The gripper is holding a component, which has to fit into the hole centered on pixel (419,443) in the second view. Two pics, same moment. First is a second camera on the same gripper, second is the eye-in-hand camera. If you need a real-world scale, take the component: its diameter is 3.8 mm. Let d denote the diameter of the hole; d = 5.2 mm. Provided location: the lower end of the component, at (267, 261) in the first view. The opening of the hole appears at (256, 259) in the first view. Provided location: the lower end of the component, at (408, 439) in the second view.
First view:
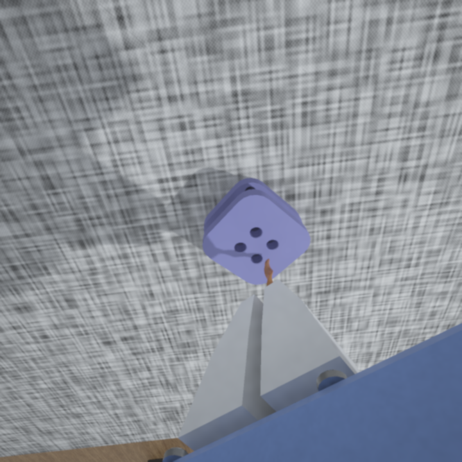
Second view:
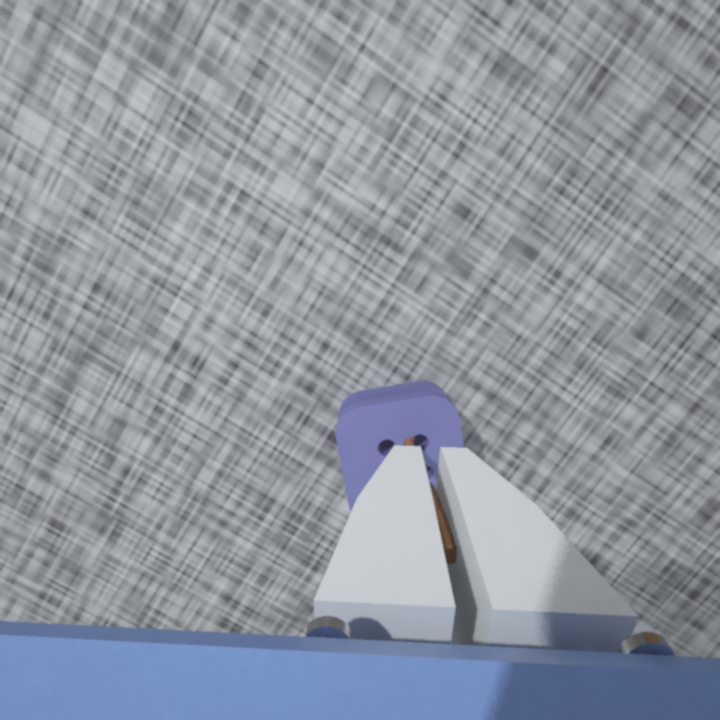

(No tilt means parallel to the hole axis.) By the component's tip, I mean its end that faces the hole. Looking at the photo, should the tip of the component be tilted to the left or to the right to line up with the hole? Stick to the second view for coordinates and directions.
To the right.
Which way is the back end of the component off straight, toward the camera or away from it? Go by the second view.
Away from the camera, by 2°.
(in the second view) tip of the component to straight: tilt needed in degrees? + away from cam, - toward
+2°
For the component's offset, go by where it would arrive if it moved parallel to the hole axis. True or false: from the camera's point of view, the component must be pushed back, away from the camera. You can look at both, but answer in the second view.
True
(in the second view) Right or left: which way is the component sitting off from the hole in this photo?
left
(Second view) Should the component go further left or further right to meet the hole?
right
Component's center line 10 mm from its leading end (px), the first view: (269, 277)
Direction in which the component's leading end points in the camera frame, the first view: [0.00, -0.53, 0.85]
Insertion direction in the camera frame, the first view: [-0.05, -0.52, 0.85]
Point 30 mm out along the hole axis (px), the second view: (437, 493)
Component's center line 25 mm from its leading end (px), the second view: (424, 482)
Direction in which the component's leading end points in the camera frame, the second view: [-0.03, -0.22, 0.98]
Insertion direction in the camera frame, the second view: [0.01, -0.19, 0.98]
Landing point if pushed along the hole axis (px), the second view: (407, 436)
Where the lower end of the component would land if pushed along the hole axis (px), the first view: (266, 257)
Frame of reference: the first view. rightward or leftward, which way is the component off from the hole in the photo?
rightward
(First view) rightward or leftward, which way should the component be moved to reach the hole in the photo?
leftward
